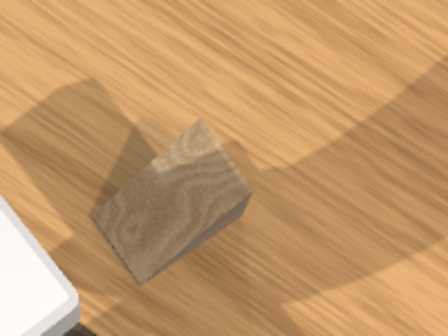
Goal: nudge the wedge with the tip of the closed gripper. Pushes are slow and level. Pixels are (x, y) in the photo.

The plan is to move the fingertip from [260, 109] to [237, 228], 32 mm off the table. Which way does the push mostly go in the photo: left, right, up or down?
down

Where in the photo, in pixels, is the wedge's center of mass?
[183, 198]

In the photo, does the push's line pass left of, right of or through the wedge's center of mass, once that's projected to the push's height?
Right of it

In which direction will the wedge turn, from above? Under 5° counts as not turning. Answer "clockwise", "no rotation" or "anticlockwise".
clockwise
